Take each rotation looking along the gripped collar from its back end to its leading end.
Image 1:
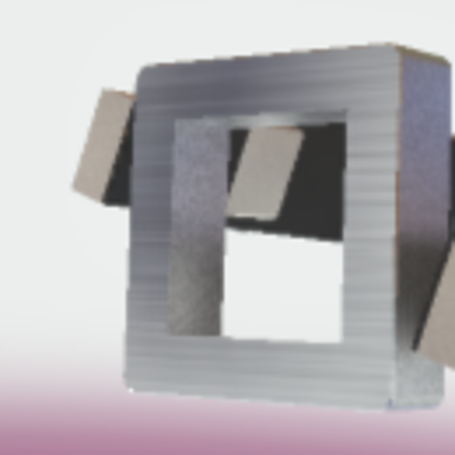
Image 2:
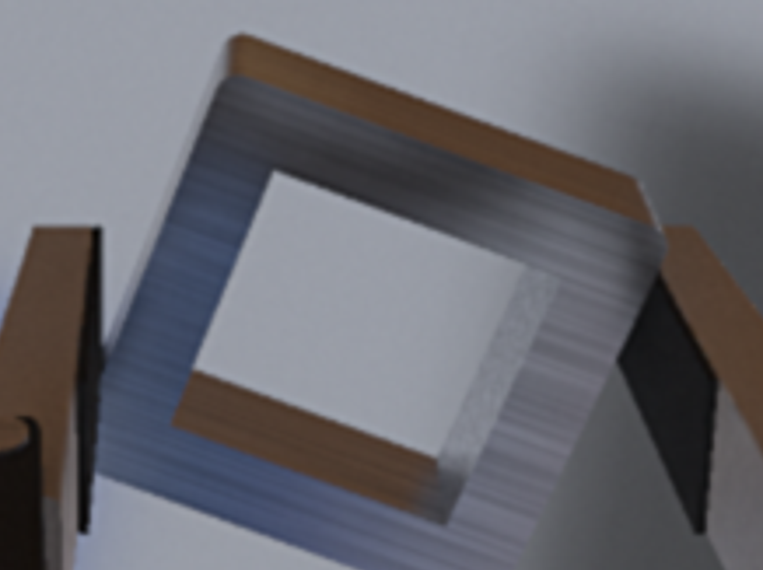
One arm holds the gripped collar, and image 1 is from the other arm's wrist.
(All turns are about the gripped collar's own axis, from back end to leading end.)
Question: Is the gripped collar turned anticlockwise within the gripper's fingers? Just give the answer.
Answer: no
